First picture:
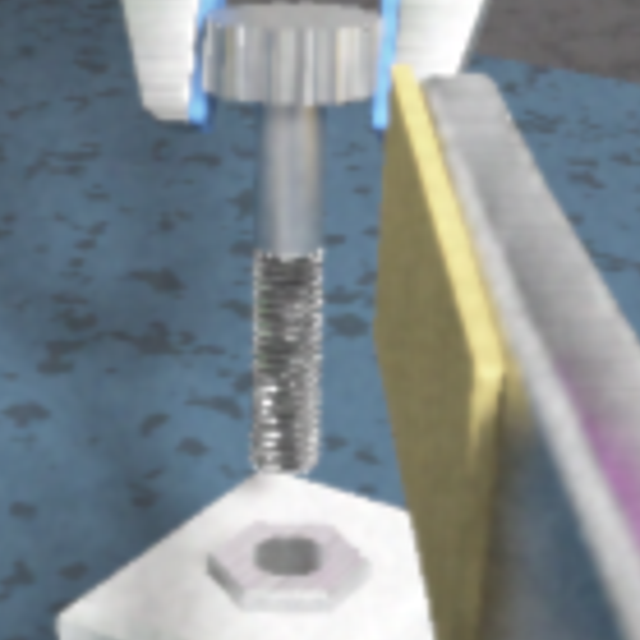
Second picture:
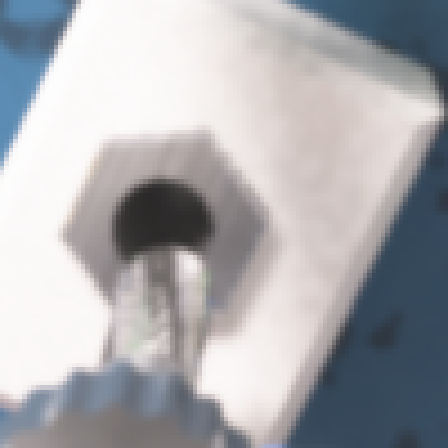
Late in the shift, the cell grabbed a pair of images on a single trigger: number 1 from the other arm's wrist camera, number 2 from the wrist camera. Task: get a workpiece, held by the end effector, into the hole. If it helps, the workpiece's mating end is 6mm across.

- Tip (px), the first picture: [284, 462]
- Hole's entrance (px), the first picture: [288, 555]
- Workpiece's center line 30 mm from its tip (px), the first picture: [291, 117]
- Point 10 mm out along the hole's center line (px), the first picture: [289, 451]
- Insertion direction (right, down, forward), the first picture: [0.02, 0.93, 0.38]
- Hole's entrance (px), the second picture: [162, 228]
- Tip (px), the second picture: [166, 291]
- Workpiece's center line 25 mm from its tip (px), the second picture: [133, 441]
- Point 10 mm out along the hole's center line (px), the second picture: [151, 259]
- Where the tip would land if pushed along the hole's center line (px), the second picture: [174, 266]
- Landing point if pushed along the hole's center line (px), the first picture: [284, 540]
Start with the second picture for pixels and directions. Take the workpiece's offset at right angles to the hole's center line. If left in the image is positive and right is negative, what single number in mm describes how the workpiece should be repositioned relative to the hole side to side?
+1 mm
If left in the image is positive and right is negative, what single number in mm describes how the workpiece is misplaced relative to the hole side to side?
-1 mm
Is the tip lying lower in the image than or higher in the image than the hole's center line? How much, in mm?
Lower, 3 mm
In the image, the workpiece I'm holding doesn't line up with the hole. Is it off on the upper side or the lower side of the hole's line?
lower
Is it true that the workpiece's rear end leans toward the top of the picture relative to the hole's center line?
No
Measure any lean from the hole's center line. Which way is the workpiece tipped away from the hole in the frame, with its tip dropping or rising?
rising
